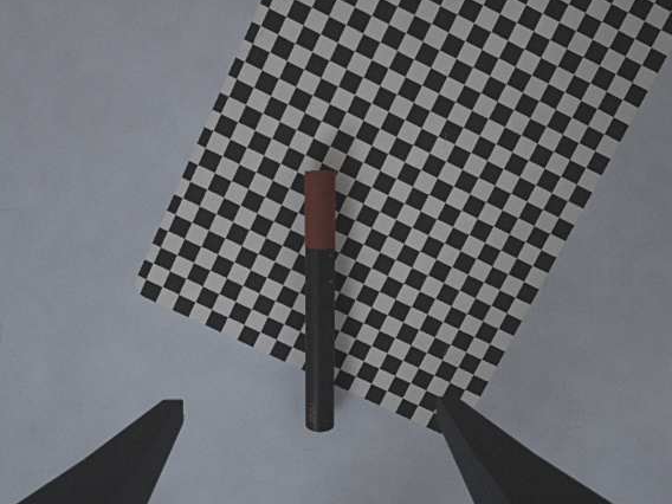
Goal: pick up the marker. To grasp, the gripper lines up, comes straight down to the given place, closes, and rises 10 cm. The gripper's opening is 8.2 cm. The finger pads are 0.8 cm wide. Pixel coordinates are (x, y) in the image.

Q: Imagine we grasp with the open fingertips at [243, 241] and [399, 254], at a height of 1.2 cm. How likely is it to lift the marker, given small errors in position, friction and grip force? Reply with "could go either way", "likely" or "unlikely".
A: could go either way
